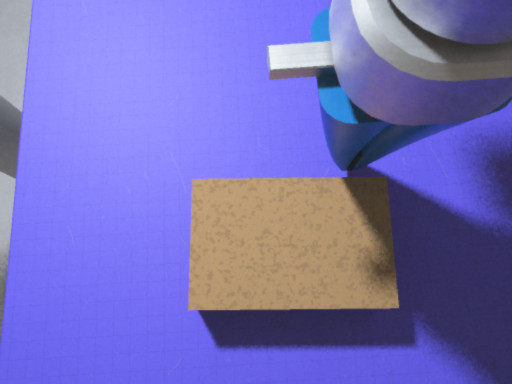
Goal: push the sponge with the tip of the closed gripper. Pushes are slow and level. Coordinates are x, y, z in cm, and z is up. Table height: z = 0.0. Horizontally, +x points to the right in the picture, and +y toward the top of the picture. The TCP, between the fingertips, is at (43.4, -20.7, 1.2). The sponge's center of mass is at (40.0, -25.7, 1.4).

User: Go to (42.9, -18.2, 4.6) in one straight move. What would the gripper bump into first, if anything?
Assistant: Nothing
